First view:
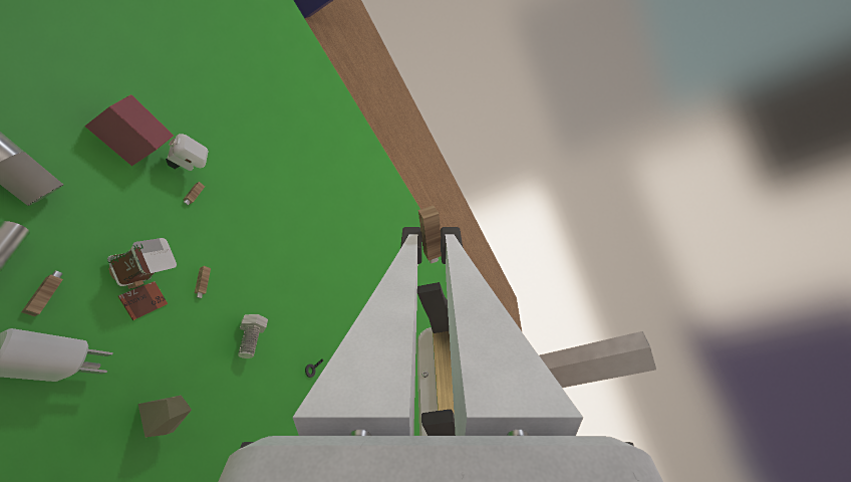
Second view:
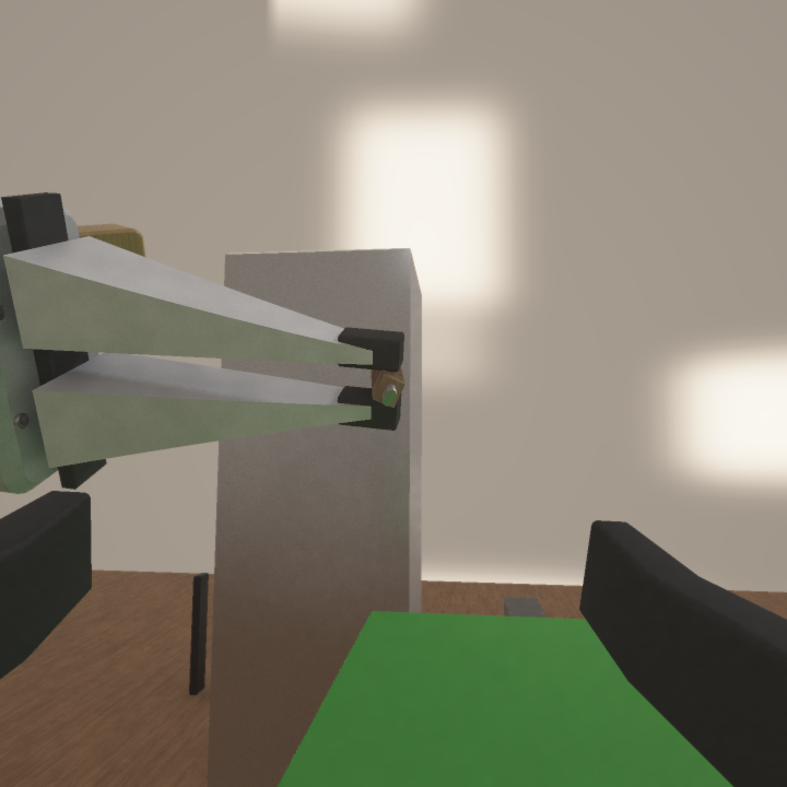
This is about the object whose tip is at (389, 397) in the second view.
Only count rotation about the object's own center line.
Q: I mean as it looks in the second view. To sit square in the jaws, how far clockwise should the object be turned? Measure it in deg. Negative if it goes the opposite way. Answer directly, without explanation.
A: -22
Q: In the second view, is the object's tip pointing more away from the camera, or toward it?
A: toward
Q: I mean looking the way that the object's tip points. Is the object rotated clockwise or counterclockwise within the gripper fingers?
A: counterclockwise
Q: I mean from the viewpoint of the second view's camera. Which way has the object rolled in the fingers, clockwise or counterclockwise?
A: clockwise
